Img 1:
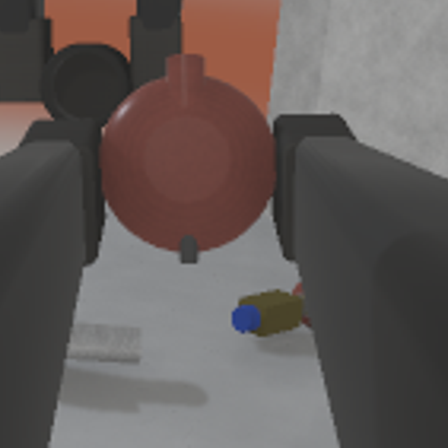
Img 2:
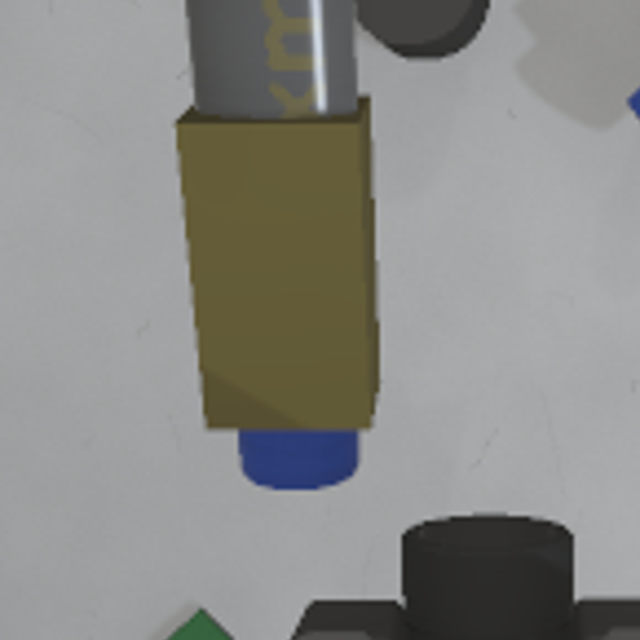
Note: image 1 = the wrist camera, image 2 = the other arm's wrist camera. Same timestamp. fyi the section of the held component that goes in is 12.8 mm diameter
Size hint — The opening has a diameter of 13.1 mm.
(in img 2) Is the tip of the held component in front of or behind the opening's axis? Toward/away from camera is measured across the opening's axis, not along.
Behind

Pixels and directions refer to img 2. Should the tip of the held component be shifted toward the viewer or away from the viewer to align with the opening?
Toward

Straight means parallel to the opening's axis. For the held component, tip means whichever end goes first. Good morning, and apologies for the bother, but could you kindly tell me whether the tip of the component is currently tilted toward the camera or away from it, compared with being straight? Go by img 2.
Away

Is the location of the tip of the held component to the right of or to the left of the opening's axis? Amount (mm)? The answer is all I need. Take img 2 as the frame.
Left, 18.6 mm
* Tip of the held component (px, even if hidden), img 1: [194, 195]
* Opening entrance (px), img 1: [84, 87]
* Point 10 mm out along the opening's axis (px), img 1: [78, 89]
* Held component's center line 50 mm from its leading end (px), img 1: [188, 166]
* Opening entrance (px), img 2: [487, 531]
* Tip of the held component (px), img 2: [300, 468]
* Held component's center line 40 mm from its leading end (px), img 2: [274, 73]
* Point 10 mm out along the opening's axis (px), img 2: [486, 427]
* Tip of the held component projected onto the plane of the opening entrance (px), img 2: [302, 492]
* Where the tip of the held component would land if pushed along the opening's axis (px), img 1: [194, 193]
